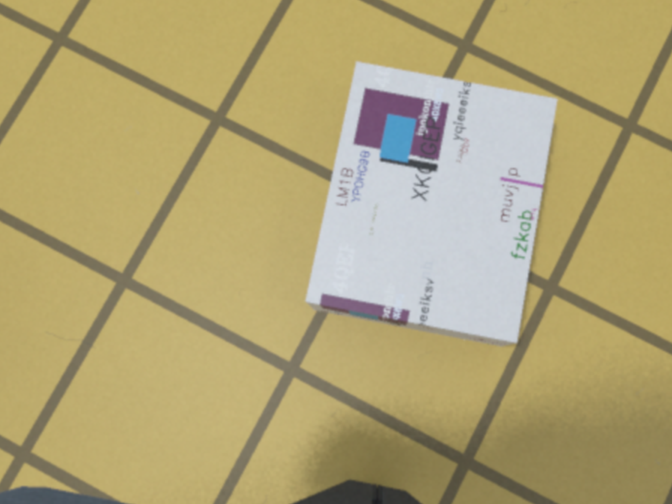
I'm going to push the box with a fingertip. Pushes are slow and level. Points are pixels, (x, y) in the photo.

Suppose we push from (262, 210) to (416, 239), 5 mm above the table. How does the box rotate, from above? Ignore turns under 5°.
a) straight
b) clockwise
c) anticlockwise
c

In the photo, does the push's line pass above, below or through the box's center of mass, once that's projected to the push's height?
Below it

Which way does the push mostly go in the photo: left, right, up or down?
right
